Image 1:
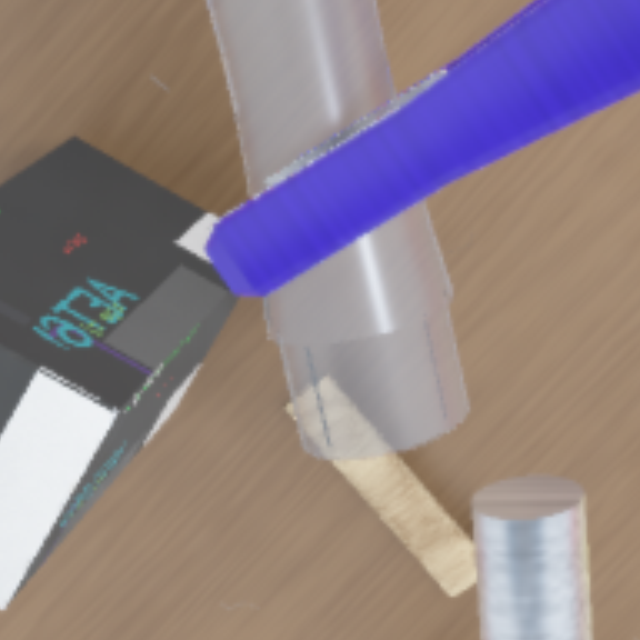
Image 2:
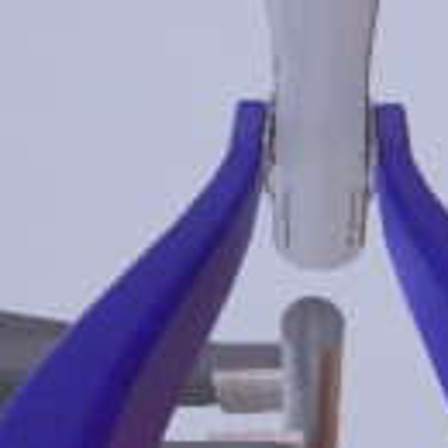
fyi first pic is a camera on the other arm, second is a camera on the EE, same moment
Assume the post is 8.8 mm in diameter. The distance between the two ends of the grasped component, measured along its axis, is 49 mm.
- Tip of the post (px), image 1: [528, 497]
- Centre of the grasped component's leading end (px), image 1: [387, 428]
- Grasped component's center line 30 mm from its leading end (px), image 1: [305, 57]
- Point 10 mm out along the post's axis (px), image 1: [520, 377]
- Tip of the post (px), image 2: [312, 324]
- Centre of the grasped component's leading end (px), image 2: [318, 235]
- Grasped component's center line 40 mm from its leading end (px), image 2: [322, 16]
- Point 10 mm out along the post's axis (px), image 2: [313, 287]
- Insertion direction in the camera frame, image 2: [-0.05, 0.59, 0.81]
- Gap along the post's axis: 5.7 mm
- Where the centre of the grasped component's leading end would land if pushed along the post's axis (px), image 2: [318, 256]
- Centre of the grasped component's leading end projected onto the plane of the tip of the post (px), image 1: [392, 495]
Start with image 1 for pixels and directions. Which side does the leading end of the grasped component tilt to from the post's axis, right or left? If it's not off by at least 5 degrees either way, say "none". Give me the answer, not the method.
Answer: Right
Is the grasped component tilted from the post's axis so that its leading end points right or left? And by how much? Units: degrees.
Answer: Right, 7 degrees
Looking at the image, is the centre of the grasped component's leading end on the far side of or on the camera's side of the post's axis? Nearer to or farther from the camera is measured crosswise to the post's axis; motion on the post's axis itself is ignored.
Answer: Far side
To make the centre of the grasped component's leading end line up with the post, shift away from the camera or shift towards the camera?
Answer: Towards
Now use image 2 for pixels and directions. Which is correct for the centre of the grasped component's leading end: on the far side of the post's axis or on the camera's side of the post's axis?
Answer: Far side
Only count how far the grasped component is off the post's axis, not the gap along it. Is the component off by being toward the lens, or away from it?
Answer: Away from the lens, 10.9 mm.
